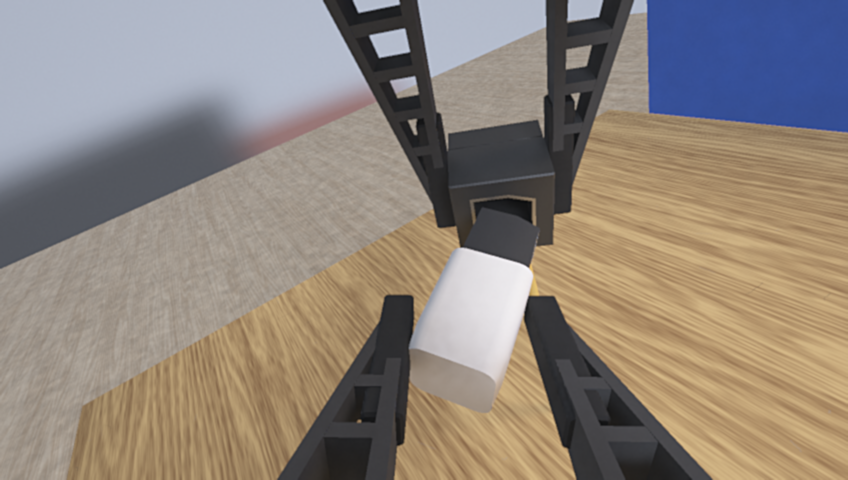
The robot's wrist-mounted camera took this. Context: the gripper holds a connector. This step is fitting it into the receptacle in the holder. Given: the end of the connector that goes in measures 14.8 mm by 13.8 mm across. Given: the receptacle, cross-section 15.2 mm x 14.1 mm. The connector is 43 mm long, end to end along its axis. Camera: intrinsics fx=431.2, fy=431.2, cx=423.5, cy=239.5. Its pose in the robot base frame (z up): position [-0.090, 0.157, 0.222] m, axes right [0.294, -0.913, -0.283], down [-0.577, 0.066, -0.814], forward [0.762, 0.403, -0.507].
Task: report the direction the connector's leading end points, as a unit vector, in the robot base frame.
[0.98, -0.14, 0.12]
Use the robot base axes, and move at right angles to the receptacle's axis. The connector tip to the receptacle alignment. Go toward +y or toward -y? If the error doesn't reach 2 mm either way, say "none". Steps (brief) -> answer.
Move to the right ≈ -0.5 mm, along [0.23, -0.97, -0.06]
Move further from the camera ≈ 1.4 mm, along [0.18, 0.10, -0.98]
y: -0.5 × -0.97 + 1.4 × 0.1 = 0.6 mm
So: none
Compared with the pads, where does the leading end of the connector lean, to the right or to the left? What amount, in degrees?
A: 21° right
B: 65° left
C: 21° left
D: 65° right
A
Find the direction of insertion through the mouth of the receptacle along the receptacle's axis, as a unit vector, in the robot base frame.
[0.96, 0.21, 0.19]
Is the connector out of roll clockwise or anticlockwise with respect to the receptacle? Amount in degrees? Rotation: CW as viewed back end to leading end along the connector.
clockwise, 10°
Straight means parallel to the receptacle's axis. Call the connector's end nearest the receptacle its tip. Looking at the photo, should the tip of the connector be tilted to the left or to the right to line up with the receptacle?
To the left.
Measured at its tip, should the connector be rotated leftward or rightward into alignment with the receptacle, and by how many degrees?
Leftward, 21°
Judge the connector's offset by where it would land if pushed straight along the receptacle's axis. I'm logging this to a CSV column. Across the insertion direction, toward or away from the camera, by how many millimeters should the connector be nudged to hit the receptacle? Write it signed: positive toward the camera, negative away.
-1.4
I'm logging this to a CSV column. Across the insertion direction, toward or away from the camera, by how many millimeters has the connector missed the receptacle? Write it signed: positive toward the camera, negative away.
1.4
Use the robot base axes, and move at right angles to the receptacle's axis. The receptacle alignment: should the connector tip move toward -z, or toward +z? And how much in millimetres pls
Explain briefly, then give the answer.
Move to the right ≈ -0.5 mm, along [0.23, -0.97, -0.06]
Move further from the camera ≈ 1.4 mm, along [0.18, 0.10, -0.98]
z: -0.5 × -0.06 + 1.4 × -0.98 = -1.3 mm
So: -z, 1.3 mm
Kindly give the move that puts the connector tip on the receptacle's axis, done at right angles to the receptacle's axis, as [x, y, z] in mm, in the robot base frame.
[0.1, 0.6, -1.3]
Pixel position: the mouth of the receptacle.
(504, 218)
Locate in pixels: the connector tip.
(508, 233)
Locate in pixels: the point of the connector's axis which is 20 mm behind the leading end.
(485, 292)
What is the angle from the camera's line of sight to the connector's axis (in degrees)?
45°
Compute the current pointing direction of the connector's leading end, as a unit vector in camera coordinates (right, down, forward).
[0.38, -0.67, 0.63]
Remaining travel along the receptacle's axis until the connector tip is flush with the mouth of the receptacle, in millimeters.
7.6 mm
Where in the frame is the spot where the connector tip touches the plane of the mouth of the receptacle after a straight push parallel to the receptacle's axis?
(505, 214)
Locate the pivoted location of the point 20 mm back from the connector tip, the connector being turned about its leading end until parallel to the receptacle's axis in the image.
(517, 294)
